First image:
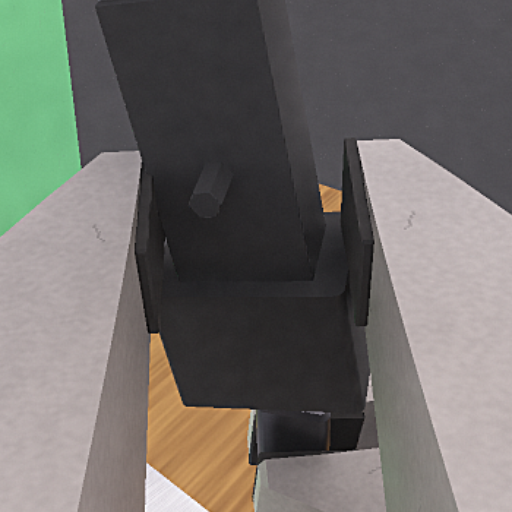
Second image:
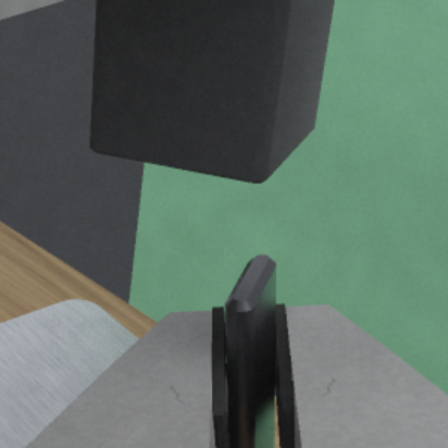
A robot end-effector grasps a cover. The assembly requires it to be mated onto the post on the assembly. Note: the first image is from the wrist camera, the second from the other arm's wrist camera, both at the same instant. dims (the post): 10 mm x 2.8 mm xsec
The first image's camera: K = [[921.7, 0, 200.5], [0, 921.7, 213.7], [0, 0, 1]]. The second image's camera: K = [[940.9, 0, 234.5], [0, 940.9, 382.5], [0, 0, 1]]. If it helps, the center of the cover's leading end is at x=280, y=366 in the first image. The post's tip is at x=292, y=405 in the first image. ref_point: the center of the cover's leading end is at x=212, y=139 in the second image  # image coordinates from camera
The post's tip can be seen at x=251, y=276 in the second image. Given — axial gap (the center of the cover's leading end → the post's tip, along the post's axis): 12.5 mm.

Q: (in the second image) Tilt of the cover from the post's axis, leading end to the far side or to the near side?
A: Near side
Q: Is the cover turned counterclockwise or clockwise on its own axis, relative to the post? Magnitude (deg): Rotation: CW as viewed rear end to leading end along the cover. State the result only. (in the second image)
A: Counterclockwise, 1°
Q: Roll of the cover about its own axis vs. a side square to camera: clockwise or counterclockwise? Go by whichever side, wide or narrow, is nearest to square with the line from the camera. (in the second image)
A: Clockwise
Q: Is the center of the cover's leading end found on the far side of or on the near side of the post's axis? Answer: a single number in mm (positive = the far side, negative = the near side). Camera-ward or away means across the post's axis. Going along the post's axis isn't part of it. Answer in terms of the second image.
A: 1.8
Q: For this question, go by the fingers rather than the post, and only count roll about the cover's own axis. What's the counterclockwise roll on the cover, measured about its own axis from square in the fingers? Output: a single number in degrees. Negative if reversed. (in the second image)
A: -13
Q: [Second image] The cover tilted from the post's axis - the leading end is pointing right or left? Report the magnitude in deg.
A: Left, 8°
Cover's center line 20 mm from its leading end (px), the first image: x=248, y=234
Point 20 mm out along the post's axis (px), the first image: x=292, y=302
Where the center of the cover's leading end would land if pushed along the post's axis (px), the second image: x=216, y=267
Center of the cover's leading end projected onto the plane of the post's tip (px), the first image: x=281, y=427
